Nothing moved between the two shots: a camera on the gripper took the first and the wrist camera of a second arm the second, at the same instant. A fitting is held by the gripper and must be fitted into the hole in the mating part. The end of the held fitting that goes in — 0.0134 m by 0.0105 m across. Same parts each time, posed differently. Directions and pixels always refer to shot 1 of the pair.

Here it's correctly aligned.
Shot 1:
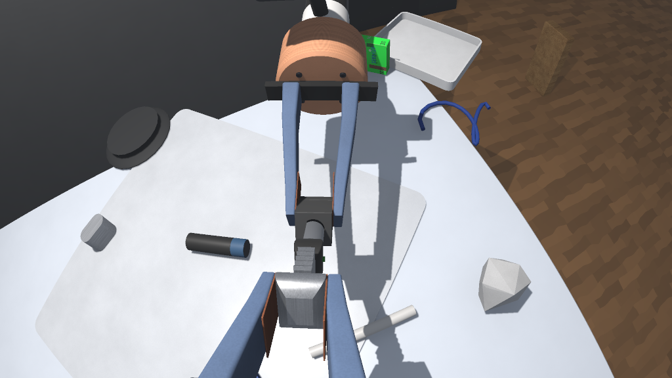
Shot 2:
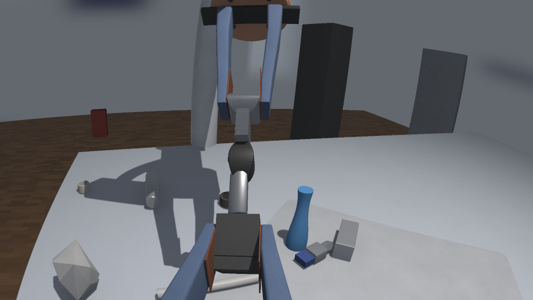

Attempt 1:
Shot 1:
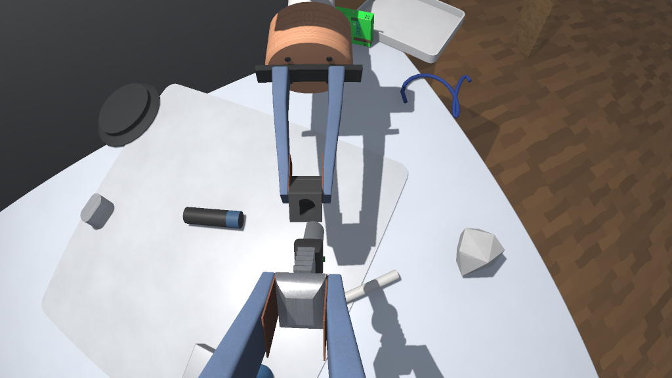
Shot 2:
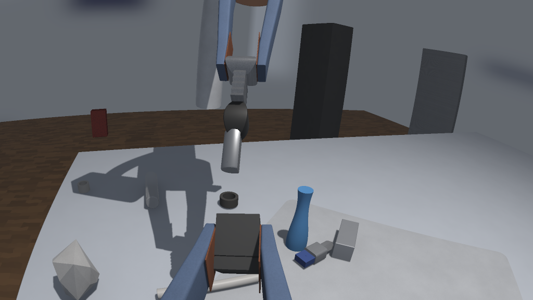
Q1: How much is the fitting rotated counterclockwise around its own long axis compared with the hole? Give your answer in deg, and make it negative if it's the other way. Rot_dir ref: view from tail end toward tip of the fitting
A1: 0
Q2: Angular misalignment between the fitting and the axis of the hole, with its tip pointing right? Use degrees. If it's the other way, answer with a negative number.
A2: 3
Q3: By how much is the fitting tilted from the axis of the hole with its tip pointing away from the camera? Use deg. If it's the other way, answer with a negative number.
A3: 7
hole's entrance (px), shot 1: (305, 207)
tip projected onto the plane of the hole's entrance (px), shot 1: (314, 208)
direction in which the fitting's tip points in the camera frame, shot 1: [0.01, -0.31, 0.95]

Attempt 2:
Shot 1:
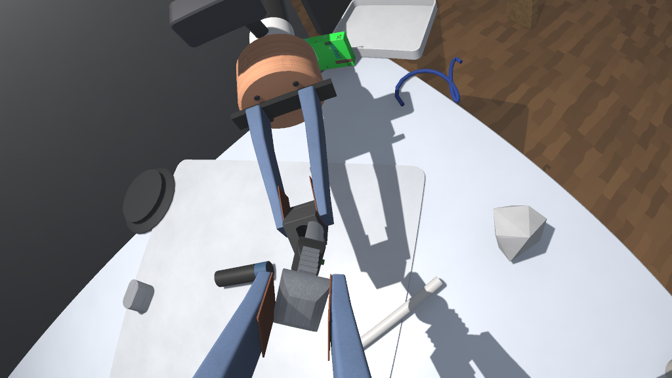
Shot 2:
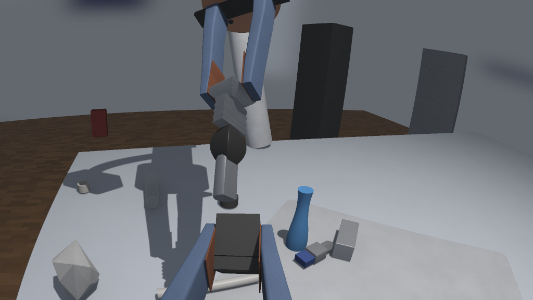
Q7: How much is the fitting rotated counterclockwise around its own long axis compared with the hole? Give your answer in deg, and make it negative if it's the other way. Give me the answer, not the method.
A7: -32
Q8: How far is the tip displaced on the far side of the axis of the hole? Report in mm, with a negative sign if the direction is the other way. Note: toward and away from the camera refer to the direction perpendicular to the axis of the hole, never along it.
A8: -9
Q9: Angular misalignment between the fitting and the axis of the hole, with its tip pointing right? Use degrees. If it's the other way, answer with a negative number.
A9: 0
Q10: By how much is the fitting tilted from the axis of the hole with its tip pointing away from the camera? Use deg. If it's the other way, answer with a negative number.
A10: 0
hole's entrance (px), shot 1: (304, 234)
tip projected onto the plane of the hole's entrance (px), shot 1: (313, 224)
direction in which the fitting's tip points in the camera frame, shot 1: [0.01, -0.31, 0.95]

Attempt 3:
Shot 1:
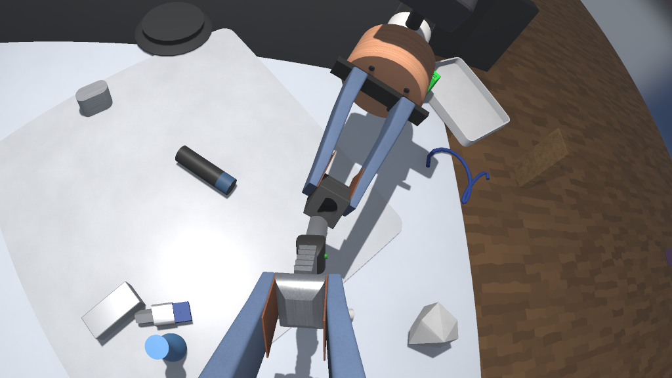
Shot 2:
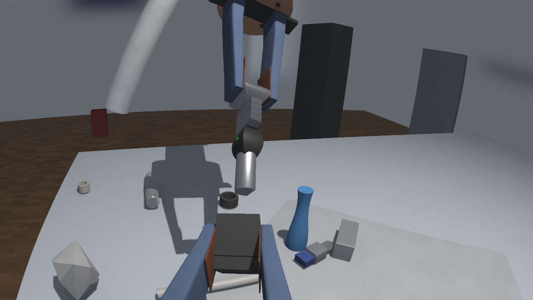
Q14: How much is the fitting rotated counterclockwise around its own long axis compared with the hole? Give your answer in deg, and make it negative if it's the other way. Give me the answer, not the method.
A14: 30
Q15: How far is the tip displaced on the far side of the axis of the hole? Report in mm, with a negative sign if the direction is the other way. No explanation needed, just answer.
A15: 5
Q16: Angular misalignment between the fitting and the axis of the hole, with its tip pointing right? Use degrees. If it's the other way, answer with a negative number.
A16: 1
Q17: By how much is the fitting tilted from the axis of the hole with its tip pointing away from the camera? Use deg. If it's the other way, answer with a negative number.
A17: -2
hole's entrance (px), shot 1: (326, 207)
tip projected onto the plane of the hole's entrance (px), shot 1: (318, 213)
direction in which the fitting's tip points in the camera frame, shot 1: [0.04, -0.36, 0.93]

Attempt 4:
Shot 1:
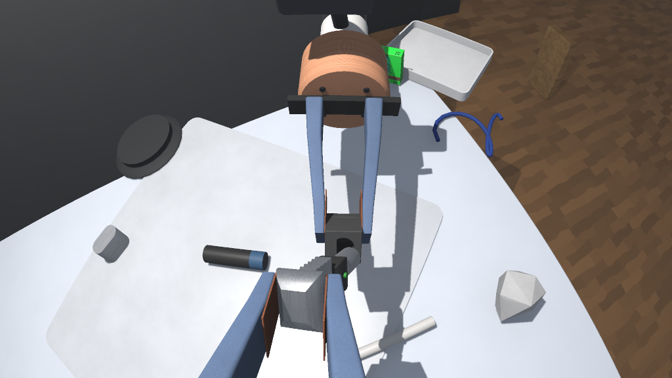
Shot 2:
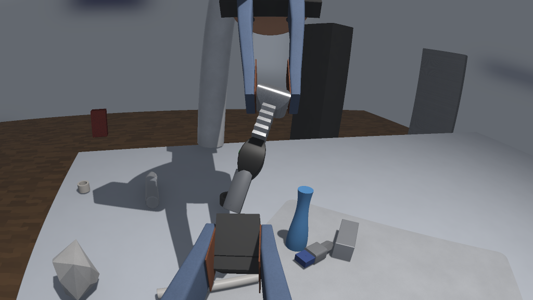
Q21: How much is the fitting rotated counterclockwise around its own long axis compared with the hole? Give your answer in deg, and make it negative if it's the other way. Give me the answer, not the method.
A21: 5
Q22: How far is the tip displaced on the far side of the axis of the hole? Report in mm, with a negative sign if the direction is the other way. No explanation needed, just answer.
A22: 4
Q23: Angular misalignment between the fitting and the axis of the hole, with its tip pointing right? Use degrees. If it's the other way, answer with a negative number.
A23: 17
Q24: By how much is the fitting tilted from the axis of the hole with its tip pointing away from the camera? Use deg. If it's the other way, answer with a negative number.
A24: 14
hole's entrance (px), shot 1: (343, 247)
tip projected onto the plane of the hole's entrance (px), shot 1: (349, 253)
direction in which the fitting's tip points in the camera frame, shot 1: [0.32, -0.07, 0.94]
